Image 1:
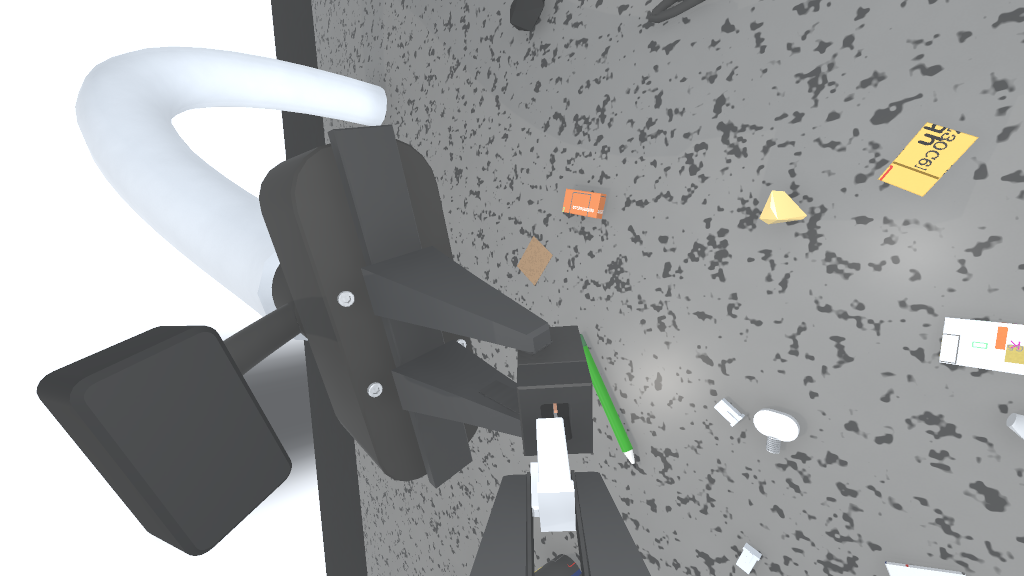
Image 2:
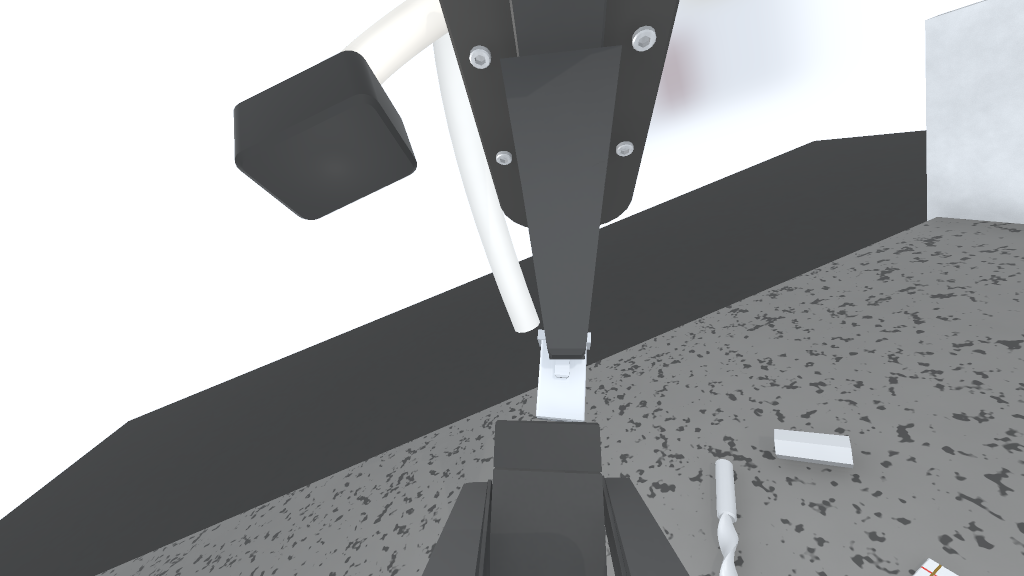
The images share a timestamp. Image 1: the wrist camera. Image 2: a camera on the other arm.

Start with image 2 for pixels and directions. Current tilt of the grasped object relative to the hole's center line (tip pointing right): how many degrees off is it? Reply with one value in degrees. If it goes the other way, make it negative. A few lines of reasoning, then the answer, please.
Tip at [560, 420]
10 mm back along its center line: [562, 368]
If it were straight, that would be at [559, 368]
The difference has a component of 3.5 px right
At about 5.03 px/mm, that's 3.5 / 5.03 = 0.7 mm
Its tail end leans asin(0.7 / 10) = 4° that way, so its tip points left
Answer: -4

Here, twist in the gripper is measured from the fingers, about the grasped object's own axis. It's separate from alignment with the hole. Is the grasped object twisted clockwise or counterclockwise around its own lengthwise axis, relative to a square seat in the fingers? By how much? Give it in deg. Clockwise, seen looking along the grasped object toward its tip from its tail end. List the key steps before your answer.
Across its tip, its midline runs from [536, 418] to [584, 423]
Square in the fingers, that would run from [536, 418] to [584, 423]
So it's rolled about 0°
Answer: 0 degrees

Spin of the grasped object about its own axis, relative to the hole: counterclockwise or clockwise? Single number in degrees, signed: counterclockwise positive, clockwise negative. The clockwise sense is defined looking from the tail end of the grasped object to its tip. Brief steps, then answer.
Across its tip, its midline runs from [536, 418] to [584, 423]
Matched to the hole, that would run from [536, 418] to [584, 423]
So it's rolled about 0°
Answer: 0

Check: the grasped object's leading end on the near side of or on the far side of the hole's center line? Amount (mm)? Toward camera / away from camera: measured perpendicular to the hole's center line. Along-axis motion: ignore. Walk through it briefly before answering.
Image 2: tip at [560, 420], hole at [548, 423]
Image 1: tip at [550, 432], hole at [556, 422]
Let g be the gap along the axis, d the offset away from image 2's camera, and s the offset to the right in image 2
s ≈ 2.2 mm
In image 2 it looks 0.5 mm out along the axis: 1.0 g - 0.05 d = 0.5
In image 1 it looks -1.5 mm across the axis (right is positive): 1.0 d + 0.01 s = -1.5
Solving: g = 0.4 mm, d = -1.5 mm
Answer: near side, 1.5 mm

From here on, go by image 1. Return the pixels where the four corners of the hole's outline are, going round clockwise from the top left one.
[539, 404], [571, 402], [572, 440], [542, 441]

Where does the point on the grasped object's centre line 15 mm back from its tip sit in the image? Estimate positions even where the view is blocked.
[556, 501]

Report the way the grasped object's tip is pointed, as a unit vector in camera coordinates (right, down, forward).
[0.02, -0.46, 0.89]

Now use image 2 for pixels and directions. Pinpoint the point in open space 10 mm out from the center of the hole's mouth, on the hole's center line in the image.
[548, 371]

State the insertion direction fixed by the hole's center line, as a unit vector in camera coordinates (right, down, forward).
[-0.03, 0.93, -0.38]

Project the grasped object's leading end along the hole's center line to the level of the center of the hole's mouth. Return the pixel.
[560, 423]

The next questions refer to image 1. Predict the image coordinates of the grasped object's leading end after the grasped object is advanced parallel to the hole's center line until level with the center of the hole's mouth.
[550, 431]
